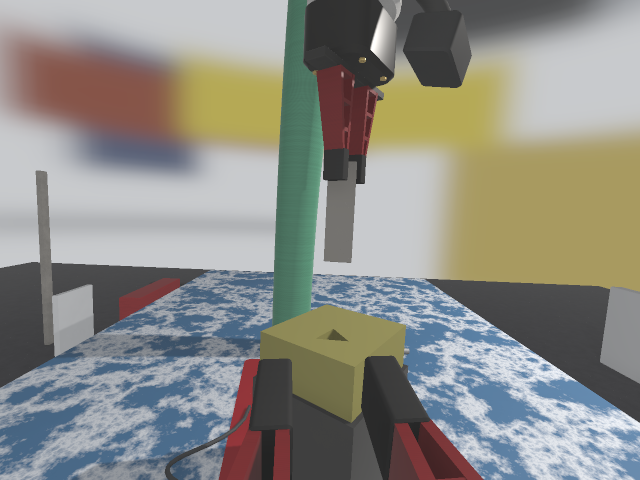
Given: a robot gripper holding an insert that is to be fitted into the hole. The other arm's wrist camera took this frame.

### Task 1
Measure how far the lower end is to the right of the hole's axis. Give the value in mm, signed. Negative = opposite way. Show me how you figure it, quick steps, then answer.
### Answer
Lower end at (337, 260), hole at (332, 336)
Gap along the axis ≈ 63.3 mm
Pushed straight in, it lands at (333, 336)
Its miss has a component of 1.5 px to the right
Scale that way ≈ 1.21 px/mm
Offset = 1.5 / 1.21 = 1.2 mm
Answer: 1.2
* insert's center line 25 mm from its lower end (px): (339, 230)
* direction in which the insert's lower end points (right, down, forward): [-0.05, 0.99, 0.10]
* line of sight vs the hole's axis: 67°
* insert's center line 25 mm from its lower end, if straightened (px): (339, 230)
